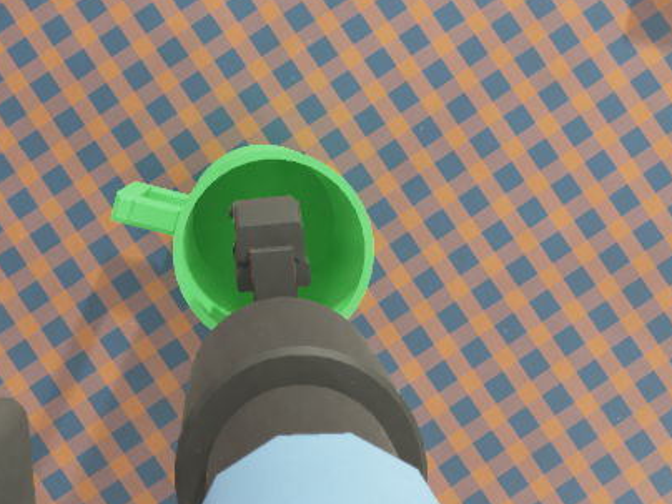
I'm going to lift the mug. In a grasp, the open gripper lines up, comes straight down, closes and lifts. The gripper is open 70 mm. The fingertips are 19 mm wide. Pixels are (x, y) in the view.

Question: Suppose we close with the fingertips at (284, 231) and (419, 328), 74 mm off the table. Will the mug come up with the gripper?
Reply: Yes.
